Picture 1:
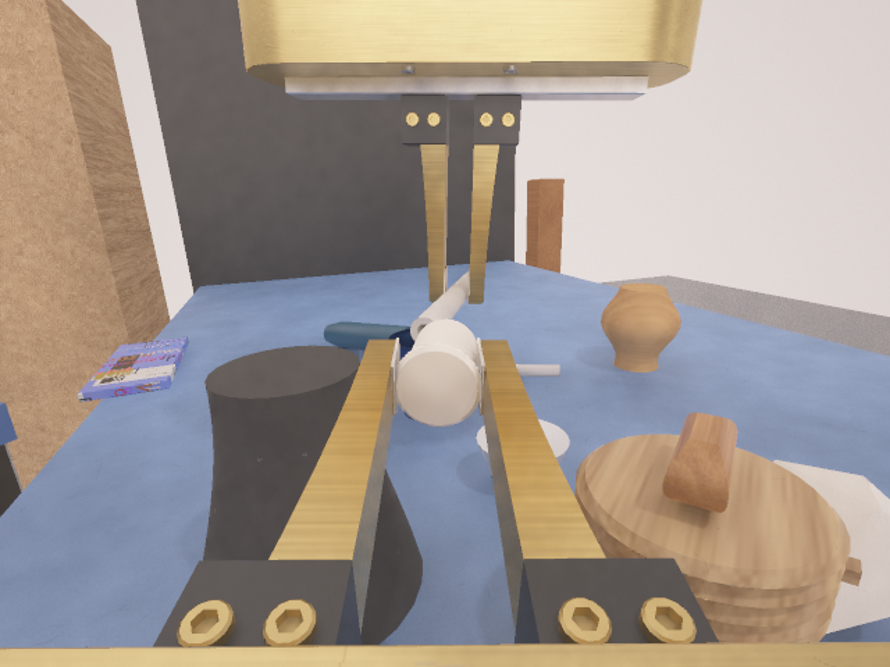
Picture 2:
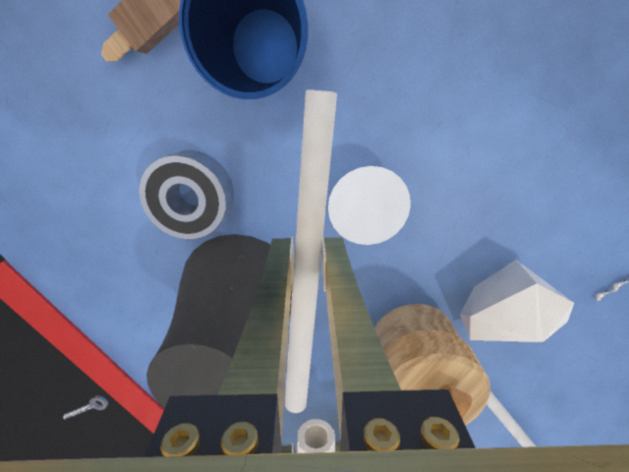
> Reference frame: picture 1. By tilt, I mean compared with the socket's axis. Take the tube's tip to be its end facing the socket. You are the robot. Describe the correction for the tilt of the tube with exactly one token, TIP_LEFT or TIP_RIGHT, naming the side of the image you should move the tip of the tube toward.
TIP_RIGHT

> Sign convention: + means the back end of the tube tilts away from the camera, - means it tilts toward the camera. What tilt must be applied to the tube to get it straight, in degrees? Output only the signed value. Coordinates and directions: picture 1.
-2

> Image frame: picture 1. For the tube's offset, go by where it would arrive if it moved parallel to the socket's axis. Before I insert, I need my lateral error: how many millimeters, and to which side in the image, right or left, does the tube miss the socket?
7.4 mm, left

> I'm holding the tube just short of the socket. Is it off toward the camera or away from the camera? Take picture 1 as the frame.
It's off away from the camera.
